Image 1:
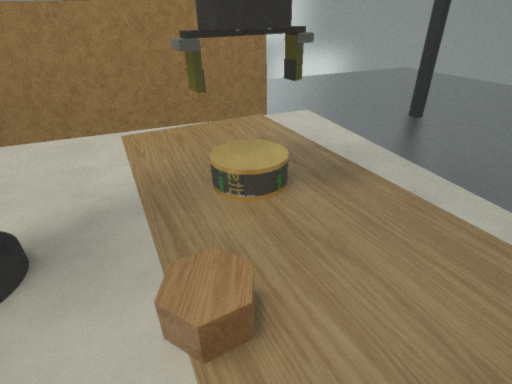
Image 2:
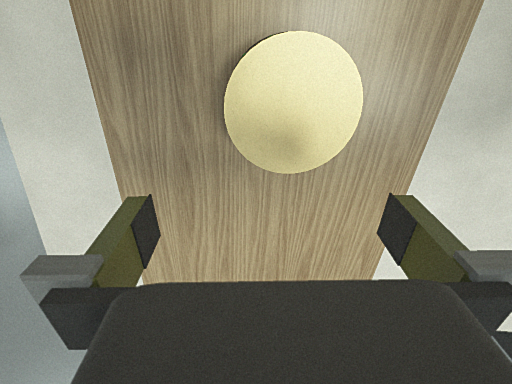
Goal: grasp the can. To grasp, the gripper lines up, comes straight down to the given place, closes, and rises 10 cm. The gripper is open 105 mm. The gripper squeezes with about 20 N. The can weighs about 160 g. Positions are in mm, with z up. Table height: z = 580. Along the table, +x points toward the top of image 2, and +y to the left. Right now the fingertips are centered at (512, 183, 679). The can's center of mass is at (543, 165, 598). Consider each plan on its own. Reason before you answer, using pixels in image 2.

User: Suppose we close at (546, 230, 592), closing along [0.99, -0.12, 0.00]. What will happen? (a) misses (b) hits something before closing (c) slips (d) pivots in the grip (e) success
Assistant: Open fingertips: (194, 168) and (193, 4)
Their height above the table: 12 mm
Way in: clear.
Between the pads: nothing. They close 10 mm to the side of it.
Answer: a

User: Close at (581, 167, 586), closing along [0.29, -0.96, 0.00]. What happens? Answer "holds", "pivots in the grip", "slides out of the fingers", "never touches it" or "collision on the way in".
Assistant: Open fingertips: (211, 66) and (372, 11)
Their height above the table: 6 mm
Way in: clear.
The fingers overlap it by 29 mm from their tips.
They meet a corner or a slope.
That's too steep for friction to hold.
Answer: slides out of the fingers

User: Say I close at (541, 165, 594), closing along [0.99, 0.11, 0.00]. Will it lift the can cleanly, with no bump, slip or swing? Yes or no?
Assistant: Open fingertips: (284, 15) and (291, 174)
Their height above the table: 14 mm
Way in: clear.
The fingers overlap it by 21 mm from their tips.
Width at the pads: 84 mm
Once gripped, the pads press on it head-on.
Weight: about 160 g
Center of mass: (289, 105), 1 mm horizontally from the middle of where it's gripped
The pads can hold that.
Answer: Yes
